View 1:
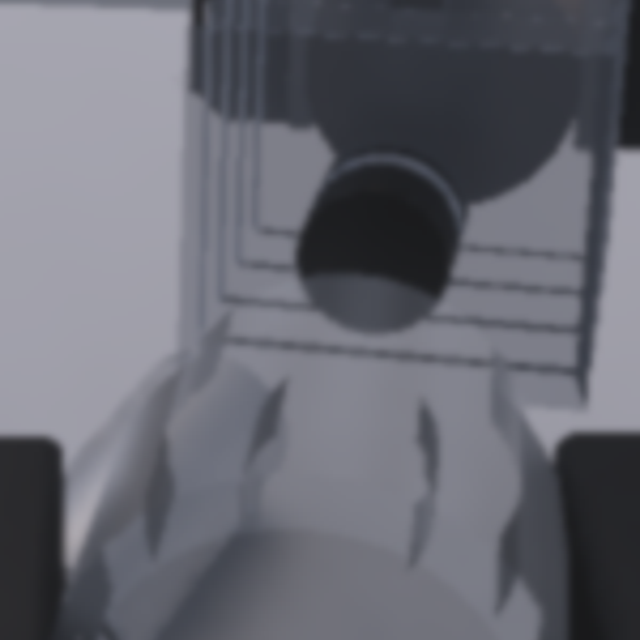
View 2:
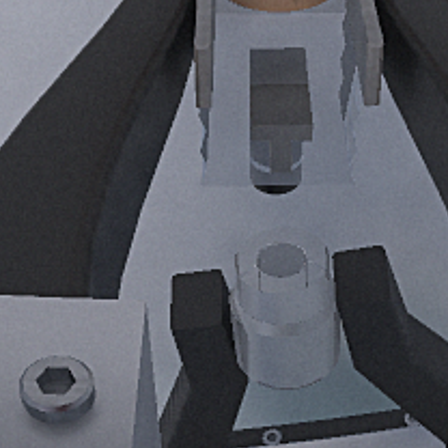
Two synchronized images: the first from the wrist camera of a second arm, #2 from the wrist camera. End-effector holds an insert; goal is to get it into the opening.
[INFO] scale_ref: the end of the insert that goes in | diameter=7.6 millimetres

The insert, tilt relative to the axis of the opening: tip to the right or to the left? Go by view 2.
Left

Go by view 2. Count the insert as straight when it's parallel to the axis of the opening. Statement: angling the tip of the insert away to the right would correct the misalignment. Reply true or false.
true

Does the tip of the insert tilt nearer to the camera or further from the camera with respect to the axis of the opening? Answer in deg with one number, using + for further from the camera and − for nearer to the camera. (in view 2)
-1

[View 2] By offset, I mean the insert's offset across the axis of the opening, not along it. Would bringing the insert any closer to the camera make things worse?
Yes
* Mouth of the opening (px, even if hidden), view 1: x=346, y=443
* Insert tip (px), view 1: x=372, y=263
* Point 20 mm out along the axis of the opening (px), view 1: x=373, y=274
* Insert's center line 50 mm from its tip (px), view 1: x=467, y=5
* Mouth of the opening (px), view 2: x=281, y=259
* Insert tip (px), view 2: x=275, y=179
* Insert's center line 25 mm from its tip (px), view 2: x=277, y=34
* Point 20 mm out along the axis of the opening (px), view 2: x=275, y=163
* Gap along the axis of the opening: 18.1 mm
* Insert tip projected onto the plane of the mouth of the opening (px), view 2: x=281, y=264
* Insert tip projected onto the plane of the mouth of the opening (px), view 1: x=347, y=415

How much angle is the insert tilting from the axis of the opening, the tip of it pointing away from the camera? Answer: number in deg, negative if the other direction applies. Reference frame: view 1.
-1

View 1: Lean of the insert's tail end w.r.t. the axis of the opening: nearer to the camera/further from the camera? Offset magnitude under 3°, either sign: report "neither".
neither

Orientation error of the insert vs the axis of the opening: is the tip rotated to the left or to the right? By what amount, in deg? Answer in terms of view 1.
Left, 4°

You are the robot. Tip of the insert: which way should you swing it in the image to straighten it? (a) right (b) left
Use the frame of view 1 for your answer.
a
